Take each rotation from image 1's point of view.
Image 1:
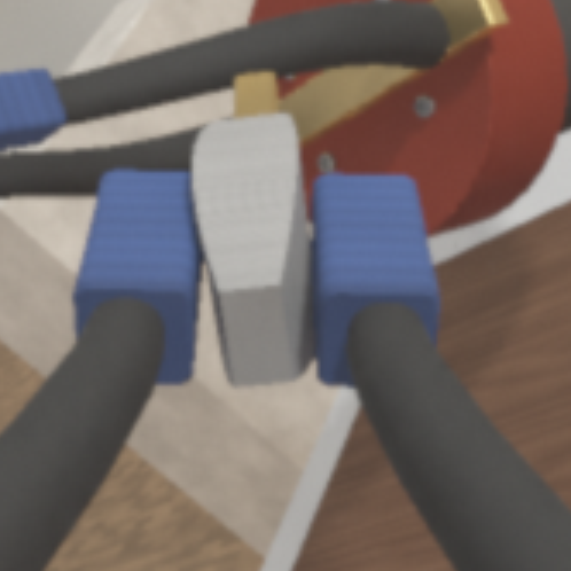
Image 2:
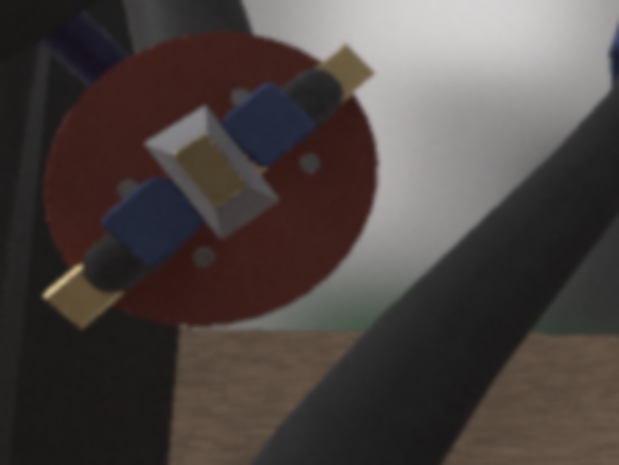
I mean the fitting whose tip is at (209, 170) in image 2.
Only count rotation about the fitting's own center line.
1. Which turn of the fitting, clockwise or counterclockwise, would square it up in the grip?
Clockwise
